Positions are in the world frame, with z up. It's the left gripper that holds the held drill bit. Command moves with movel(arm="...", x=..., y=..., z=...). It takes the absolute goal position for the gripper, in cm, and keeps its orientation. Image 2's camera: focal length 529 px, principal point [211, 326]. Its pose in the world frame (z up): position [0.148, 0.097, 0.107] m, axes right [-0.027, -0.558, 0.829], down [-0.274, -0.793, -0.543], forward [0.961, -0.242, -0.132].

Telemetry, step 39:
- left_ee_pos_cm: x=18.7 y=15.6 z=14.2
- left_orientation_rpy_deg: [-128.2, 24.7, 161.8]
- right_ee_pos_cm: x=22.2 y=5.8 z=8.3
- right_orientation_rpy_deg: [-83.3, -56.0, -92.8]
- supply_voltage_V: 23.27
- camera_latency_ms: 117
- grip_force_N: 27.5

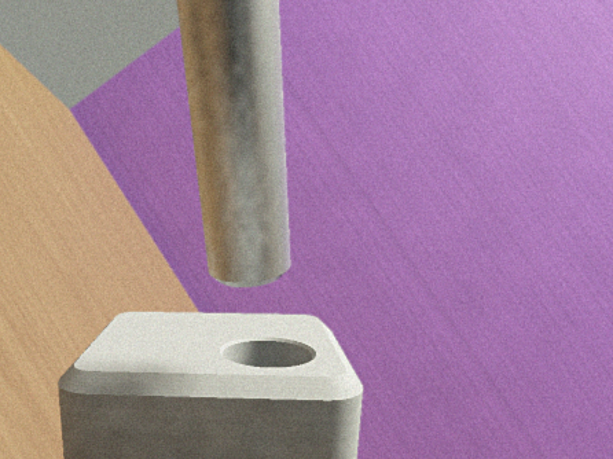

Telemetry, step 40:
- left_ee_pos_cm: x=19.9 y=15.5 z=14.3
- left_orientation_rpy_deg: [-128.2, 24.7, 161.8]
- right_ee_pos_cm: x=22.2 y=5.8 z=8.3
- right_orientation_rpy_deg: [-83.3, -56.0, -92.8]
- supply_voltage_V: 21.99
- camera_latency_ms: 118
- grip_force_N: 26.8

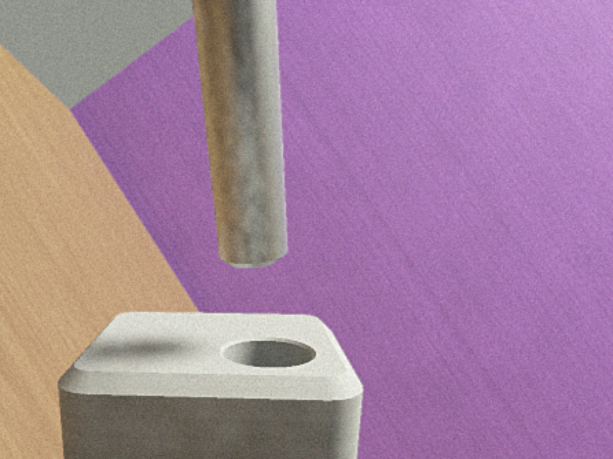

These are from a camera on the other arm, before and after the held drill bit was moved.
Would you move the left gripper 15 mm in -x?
movel(arm="left", x=18.4, y=15.5, z=14.3)
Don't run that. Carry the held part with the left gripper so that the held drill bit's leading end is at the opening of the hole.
movel(arm="left", x=19.6, y=14.5, z=13.8)
